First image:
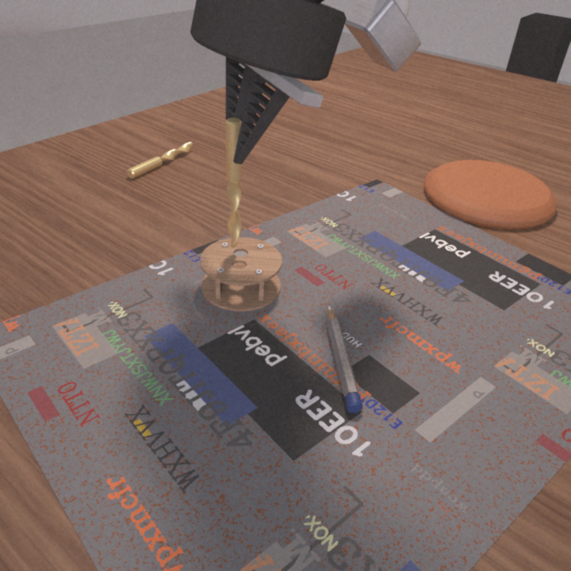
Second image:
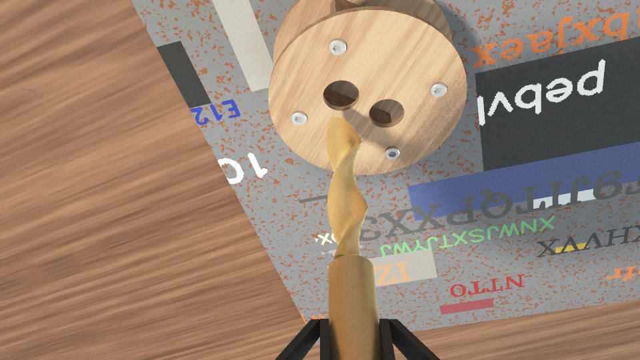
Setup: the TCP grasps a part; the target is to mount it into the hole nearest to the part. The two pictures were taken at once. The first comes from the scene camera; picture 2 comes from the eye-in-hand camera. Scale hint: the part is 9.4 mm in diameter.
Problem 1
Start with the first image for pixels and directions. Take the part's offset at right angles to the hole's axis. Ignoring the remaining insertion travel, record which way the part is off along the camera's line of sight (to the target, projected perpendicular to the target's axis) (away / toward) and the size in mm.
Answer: Toward, 2.1 mm
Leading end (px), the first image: (234, 244)
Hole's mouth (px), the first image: (240, 252)
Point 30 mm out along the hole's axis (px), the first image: (240, 213)
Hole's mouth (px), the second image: (341, 95)
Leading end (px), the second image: (343, 127)
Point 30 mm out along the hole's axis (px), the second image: (344, 169)
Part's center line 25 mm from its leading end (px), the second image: (346, 192)
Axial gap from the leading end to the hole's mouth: 8.2 mm
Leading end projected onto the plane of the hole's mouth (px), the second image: (342, 109)
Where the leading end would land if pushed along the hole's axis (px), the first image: (234, 254)
